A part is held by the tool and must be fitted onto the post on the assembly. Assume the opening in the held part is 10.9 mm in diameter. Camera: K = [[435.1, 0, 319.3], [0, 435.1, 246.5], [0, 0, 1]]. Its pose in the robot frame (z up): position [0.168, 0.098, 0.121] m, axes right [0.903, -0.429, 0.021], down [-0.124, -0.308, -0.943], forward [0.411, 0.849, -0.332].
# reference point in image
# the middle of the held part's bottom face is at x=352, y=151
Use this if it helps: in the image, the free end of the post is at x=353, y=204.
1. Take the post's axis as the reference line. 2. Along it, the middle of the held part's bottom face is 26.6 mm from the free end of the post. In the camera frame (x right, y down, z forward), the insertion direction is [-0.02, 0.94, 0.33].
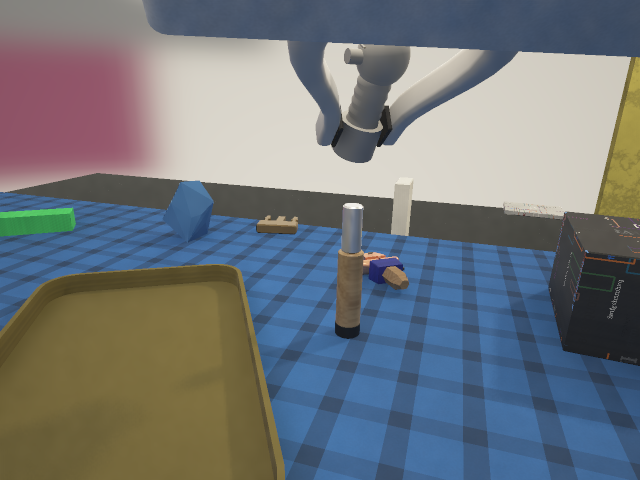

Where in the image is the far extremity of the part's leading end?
x=354, y=142
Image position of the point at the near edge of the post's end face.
x=353, y=207
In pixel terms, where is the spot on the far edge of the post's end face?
x=353, y=202
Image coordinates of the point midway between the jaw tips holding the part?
x=354, y=135
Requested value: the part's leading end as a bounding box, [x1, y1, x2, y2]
[332, 140, 372, 163]
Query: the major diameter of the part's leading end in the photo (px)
41 px
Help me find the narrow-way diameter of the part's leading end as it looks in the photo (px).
20 px
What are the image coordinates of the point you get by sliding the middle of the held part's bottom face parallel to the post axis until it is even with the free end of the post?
x=349, y=205
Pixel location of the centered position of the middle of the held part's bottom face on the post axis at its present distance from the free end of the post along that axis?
x=355, y=151
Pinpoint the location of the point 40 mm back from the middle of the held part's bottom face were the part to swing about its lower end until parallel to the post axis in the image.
x=356, y=62
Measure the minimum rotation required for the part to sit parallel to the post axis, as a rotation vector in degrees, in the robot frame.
[-26, -1, 0]
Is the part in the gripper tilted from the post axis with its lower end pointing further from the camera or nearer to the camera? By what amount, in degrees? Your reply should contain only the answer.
further, 23 degrees
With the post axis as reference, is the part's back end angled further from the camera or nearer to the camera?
nearer
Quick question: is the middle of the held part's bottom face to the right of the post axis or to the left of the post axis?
left
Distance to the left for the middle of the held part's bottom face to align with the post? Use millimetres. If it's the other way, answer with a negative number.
-2
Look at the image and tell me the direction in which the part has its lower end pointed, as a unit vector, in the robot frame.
[-0.02, 0.44, -0.90]
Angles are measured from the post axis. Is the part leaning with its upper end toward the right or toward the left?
Its upper end is leaning toward the right.
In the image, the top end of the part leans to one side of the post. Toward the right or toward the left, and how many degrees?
Toward the right, 14°
